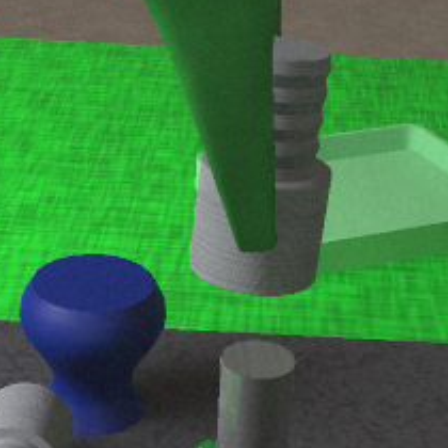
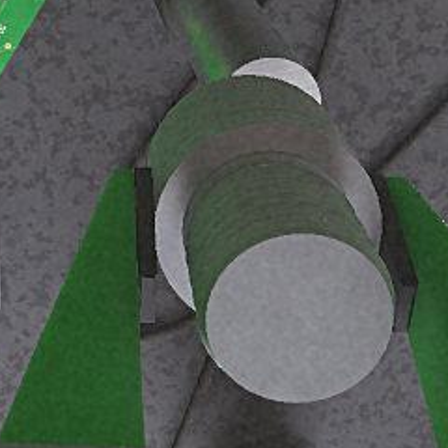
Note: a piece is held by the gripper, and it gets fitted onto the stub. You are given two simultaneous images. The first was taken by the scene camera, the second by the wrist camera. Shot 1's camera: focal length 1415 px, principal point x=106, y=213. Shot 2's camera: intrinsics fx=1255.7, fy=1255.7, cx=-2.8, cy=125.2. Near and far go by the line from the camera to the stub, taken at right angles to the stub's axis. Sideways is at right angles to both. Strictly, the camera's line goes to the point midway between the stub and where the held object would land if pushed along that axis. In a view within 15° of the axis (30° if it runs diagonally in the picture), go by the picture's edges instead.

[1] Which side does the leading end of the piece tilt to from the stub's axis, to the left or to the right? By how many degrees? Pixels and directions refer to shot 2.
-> Right, 2 deg

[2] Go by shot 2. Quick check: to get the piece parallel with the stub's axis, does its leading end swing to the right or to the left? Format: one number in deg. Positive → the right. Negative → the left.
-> -2

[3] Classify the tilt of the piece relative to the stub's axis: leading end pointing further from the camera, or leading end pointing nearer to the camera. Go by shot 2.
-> Further

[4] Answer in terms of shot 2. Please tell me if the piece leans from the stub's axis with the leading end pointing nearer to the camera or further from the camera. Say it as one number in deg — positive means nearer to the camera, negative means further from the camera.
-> -5
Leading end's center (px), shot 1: x=252, y=269
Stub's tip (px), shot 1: x=258, y=359
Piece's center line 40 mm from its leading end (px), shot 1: x=277, y=92
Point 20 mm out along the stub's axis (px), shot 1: x=263, y=277
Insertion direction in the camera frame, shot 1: [-0.01, 0.90, 0.43]
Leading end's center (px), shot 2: x=245, y=168
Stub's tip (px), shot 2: x=268, y=107
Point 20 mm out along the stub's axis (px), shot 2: x=297, y=155
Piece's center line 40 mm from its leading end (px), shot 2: x=285, y=283
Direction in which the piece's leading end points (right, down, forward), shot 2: [0.08, -0.28, 0.96]
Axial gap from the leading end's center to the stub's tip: 18.3 mm
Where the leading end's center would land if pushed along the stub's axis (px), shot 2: x=223, y=123
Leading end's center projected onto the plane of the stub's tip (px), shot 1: x=247, y=342
